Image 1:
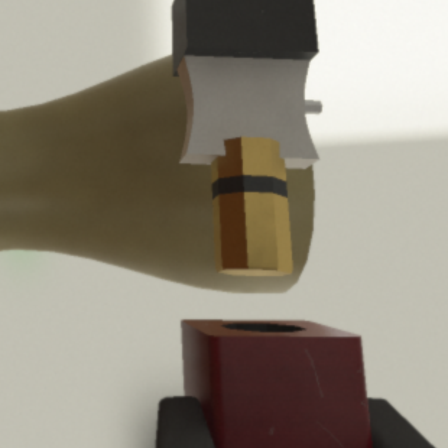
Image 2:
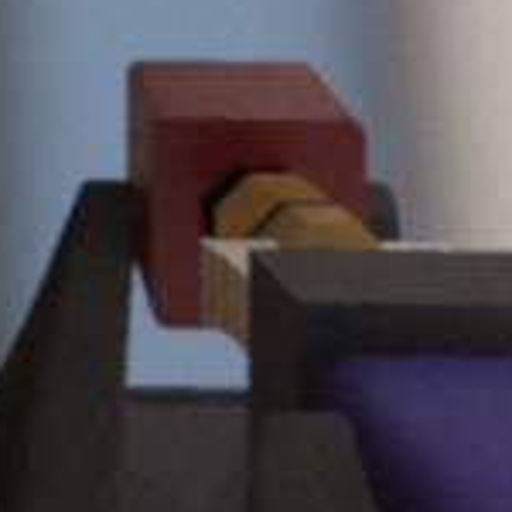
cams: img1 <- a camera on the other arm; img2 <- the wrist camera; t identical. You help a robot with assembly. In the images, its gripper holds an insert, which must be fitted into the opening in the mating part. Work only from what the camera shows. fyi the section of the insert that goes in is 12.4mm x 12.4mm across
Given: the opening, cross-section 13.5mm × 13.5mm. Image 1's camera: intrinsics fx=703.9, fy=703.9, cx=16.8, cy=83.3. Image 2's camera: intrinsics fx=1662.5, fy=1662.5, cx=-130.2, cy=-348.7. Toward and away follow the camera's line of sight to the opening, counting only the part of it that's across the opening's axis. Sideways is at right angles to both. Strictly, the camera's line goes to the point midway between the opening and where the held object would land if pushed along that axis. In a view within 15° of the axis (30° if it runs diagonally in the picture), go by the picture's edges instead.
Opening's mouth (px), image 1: (262, 327)
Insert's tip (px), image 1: (253, 272)
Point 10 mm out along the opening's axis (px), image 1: (258, 267)
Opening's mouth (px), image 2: (258, 224)
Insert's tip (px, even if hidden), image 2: (272, 231)
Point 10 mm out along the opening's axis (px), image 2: (276, 258)
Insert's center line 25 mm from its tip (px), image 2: (340, 295)
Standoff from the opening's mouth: 9.0 mm
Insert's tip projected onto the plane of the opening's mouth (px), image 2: (256, 202)
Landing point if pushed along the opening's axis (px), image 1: (257, 325)

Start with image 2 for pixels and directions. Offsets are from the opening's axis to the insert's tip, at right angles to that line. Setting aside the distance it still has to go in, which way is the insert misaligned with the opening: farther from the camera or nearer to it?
Nearer

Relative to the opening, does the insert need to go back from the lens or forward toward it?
Back from the lens, 2.3 mm.

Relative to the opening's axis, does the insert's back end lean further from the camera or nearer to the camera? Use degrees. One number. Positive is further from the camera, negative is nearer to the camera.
-5

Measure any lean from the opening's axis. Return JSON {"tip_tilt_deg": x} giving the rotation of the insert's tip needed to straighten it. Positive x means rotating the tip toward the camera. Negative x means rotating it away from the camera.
{"tip_tilt_deg": 5}

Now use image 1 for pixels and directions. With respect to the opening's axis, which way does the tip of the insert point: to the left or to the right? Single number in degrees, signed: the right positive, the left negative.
-1

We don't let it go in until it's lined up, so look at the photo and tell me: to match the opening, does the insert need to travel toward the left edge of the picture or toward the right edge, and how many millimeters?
Toward the right edge, 1.0 mm

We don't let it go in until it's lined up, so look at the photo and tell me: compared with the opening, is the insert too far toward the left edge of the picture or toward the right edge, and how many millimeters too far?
Toward the left edge, 1.0 mm
